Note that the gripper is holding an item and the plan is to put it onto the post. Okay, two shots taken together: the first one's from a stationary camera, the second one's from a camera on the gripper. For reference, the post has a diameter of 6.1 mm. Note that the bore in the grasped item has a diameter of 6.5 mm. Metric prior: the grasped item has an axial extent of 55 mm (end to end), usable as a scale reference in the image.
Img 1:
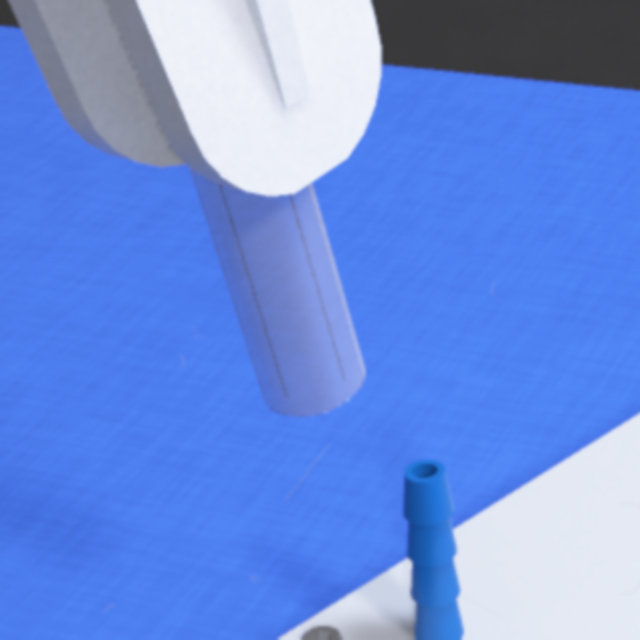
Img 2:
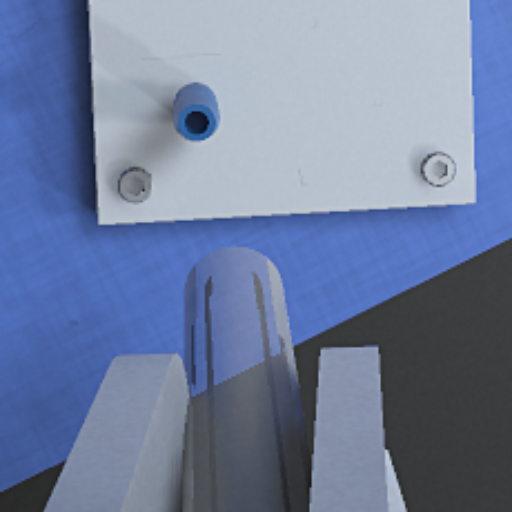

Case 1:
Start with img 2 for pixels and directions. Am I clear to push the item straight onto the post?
No. Tilt the item's back end 10° up in the image, pivoting on its leading end. Move the item 3.8 mm left and 16.6 mm up in the image. Then slide it straight on.
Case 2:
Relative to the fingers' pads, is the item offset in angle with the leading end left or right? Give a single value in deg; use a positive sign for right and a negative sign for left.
-7
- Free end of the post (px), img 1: (424, 470)
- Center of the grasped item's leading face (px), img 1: (314, 384)
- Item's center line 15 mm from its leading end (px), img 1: (279, 269)
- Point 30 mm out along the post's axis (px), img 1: (404, 238)
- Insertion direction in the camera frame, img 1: [0.05, 0.91, 0.42]
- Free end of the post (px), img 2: (196, 122)
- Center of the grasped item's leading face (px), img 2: (233, 291)
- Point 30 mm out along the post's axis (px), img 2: (198, 156)
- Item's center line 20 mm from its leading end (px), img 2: (240, 374)
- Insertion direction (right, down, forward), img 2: [-0.13, -0.05, 0.99]
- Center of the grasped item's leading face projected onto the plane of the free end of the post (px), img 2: (228, 253)
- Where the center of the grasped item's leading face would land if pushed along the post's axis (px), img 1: (333, 547)
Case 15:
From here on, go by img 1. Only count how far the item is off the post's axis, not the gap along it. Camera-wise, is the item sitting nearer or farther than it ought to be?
nearer
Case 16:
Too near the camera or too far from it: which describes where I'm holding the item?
Too near the camera.
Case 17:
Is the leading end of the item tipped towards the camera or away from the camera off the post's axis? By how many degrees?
6° away
